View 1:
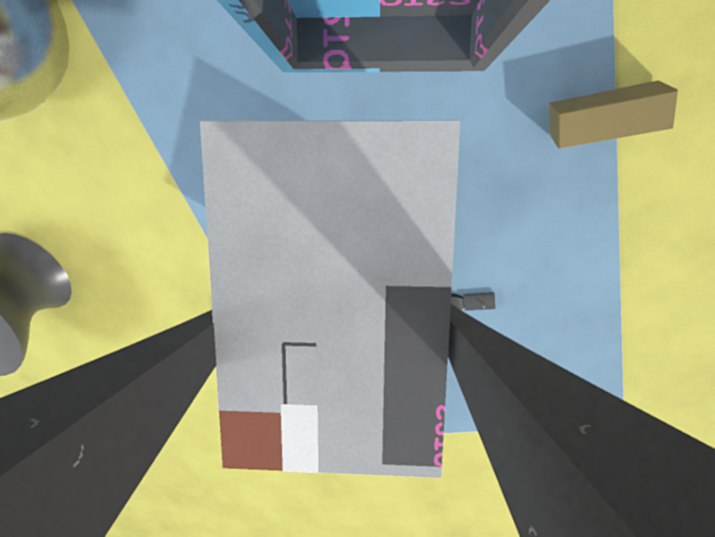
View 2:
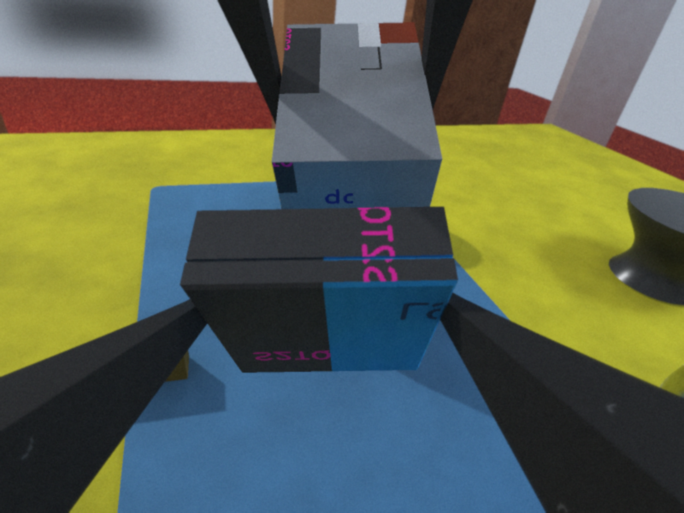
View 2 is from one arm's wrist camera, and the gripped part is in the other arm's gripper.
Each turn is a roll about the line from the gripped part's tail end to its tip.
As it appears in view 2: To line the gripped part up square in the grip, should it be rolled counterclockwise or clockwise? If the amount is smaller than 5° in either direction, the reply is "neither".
neither

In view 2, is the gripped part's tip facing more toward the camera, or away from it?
toward

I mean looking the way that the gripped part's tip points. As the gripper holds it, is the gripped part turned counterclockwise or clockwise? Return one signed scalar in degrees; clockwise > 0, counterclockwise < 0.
-3

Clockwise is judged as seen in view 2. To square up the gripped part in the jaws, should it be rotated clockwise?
no
